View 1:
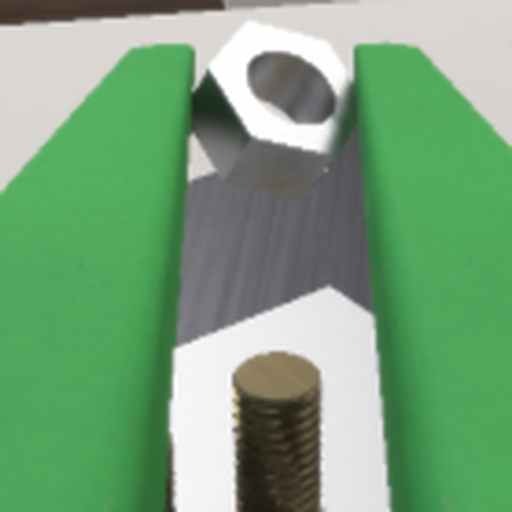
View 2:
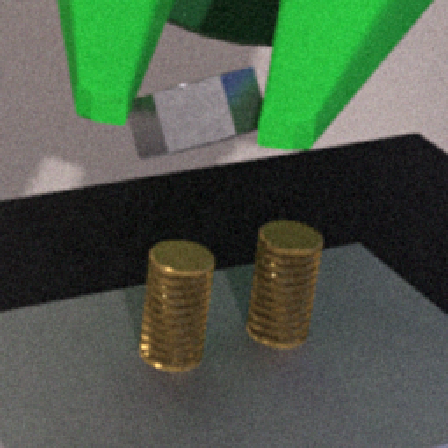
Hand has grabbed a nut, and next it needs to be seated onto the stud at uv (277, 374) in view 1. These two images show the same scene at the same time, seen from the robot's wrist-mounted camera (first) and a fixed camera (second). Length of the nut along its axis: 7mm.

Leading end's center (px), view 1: (259, 136)
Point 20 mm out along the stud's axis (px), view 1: (275, 171)
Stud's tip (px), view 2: (182, 255)
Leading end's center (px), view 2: (204, 143)
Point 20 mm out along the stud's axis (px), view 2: (200, 104)
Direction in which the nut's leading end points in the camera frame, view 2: [0.27, 0.96, -0.03]
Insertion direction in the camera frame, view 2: [-0.06, 0.91, 0.40]
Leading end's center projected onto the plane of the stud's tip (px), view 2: (186, 292)
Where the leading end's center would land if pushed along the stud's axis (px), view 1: (261, 323)
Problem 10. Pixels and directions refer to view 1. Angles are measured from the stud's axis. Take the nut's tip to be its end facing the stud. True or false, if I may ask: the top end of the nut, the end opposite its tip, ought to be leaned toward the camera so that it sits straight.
False
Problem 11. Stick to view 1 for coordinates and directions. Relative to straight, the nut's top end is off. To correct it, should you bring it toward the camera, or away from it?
away
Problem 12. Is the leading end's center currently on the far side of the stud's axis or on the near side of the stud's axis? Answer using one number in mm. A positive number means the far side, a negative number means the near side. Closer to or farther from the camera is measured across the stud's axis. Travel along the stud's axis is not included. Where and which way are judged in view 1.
8.2
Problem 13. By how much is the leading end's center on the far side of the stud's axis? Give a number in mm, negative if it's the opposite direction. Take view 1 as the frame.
8.2
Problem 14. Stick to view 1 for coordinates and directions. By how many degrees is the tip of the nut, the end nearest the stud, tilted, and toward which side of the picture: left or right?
23° to the left
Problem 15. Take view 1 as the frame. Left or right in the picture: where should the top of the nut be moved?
Left
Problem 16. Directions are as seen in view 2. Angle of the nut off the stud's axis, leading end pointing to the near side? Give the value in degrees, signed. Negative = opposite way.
23
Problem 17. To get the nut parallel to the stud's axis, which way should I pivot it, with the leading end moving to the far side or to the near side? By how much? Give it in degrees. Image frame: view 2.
23 degrees to the far side
